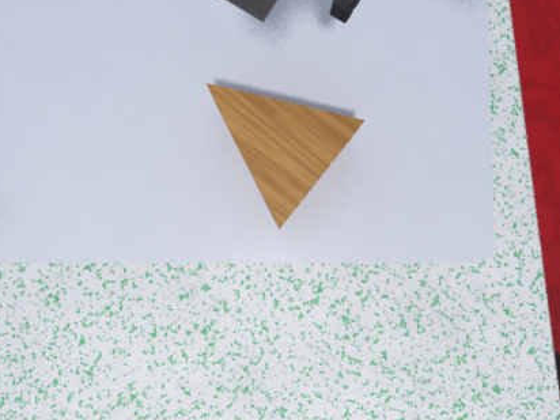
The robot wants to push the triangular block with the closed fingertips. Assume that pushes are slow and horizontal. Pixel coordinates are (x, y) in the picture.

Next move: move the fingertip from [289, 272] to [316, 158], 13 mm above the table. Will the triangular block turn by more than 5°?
Yes
